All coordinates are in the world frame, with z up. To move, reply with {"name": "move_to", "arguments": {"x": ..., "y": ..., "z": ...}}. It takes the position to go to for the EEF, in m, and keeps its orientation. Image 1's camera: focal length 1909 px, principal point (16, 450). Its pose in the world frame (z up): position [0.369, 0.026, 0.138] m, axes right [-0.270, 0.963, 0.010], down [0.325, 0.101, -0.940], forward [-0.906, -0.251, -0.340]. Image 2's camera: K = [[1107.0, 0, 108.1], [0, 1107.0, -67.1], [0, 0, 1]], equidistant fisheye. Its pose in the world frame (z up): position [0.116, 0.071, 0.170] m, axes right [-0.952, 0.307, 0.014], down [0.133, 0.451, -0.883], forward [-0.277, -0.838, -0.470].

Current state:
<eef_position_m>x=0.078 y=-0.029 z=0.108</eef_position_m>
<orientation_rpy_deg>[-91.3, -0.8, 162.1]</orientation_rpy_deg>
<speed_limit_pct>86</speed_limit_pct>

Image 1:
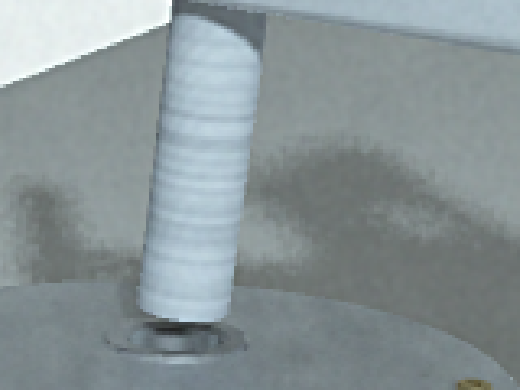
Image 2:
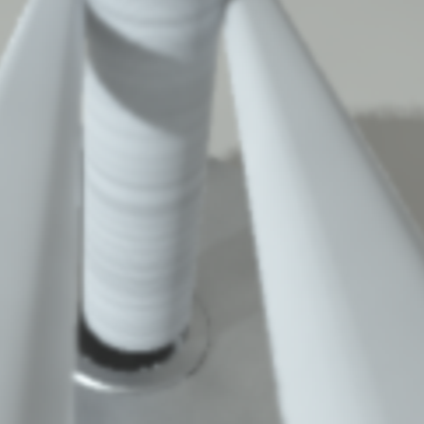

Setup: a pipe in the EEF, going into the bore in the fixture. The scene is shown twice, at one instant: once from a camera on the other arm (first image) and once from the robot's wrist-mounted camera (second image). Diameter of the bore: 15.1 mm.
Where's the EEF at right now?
x=0.078 y=-0.029 z=0.108
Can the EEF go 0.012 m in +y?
{"name": "move_to", "arguments": {"x": 0.078, "y": -0.017, "z": 0.108}}
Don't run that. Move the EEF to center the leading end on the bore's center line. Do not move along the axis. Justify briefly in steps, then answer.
Now at x=0.078 y=-0.029 z=0.108
Move by x=0.001 y=-0.001 z=0.000
x: 0.078 + 0.001 = 0.079
y: -0.029 - 0.001 = -0.030
z: 0.108 + 0.000 = 0.108
So: {"name": "move_to", "arguments": {"x": 0.079, "y": -0.030, "z": 0.108}}
